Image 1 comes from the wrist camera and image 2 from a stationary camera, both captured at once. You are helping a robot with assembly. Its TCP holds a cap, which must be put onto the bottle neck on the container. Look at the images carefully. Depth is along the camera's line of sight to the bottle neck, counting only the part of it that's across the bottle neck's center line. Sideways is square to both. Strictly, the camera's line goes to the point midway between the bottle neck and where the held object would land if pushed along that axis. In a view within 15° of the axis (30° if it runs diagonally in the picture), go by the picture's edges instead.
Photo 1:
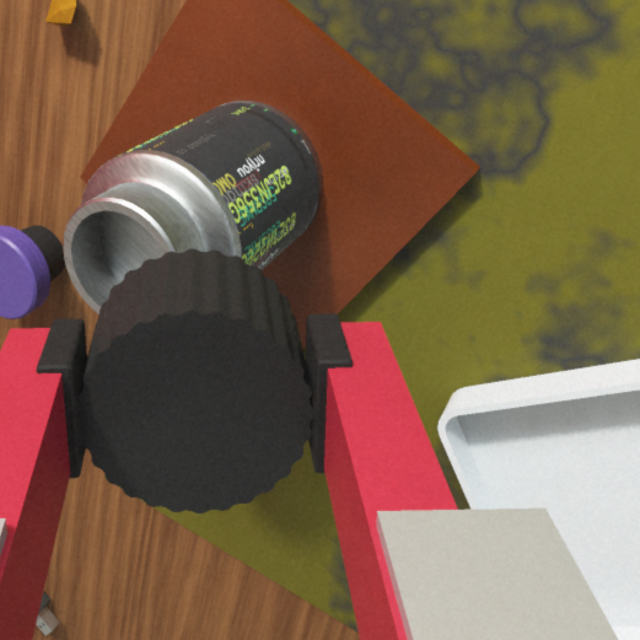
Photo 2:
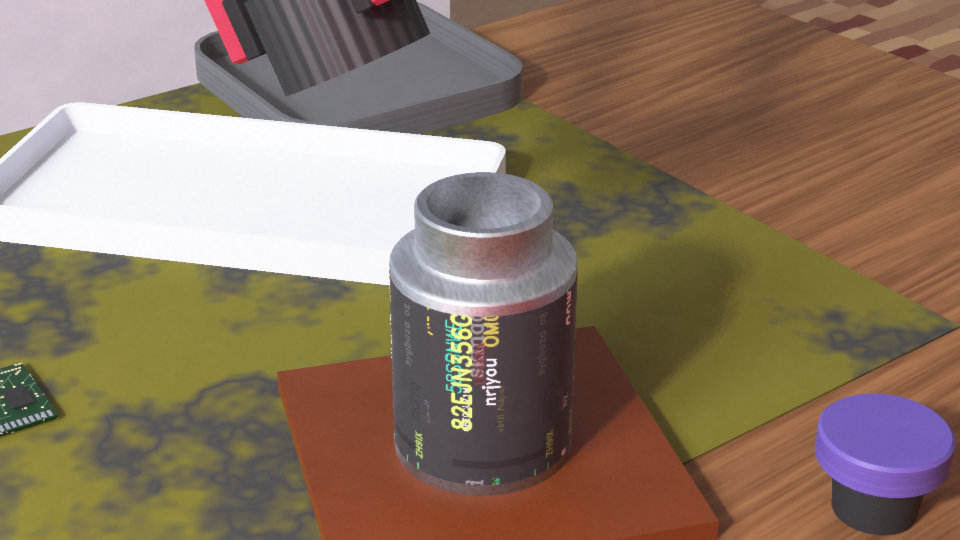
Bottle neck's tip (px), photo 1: (118, 265)
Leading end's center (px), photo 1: (196, 342)
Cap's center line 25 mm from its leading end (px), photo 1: (195, 405)
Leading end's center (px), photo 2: (358, 64)
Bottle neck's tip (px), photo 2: (483, 201)
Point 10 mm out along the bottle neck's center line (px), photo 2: (483, 170)
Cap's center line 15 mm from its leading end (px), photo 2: (337, 16)
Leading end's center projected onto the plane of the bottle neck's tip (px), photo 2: (362, 164)
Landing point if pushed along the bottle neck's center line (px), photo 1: (258, 284)
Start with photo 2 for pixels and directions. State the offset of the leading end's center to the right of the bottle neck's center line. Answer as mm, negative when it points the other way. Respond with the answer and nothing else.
-35
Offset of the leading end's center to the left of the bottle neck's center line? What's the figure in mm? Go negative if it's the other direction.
35
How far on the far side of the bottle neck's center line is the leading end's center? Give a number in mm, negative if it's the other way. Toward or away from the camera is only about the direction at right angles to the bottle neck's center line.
26
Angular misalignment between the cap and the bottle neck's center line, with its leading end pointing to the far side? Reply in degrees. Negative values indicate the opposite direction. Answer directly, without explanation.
-19
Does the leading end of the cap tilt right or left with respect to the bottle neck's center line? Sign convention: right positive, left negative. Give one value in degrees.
22
